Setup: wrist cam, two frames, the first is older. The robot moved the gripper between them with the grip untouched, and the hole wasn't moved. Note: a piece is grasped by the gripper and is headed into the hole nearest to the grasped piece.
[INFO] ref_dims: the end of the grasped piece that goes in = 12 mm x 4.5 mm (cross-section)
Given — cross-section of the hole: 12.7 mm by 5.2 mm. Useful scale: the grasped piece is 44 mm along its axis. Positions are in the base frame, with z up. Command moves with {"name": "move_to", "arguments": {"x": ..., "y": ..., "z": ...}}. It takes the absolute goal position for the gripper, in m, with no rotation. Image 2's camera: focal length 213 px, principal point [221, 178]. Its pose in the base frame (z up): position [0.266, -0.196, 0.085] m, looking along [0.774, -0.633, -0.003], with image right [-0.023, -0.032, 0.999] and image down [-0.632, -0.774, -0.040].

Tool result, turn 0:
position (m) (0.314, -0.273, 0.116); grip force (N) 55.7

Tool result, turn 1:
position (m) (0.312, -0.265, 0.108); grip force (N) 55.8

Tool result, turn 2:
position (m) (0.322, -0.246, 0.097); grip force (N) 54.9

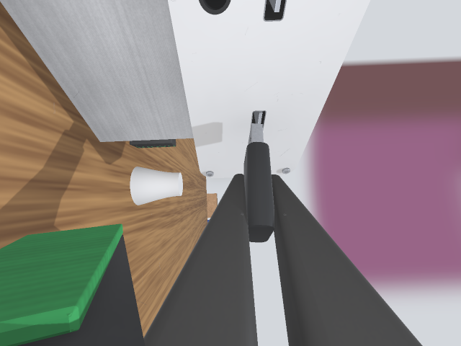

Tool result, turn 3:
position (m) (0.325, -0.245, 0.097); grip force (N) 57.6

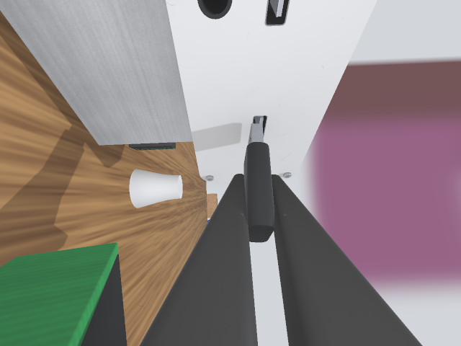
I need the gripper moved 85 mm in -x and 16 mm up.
{"name": "move_to", "arguments": {"x": 0.240, "y": -0.245, "z": 0.113}}
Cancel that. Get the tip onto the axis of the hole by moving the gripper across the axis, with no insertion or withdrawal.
{"name": "move_to", "arguments": {"x": 0.325, "y": -0.244, "z": 0.099}}
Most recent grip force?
57.6 N
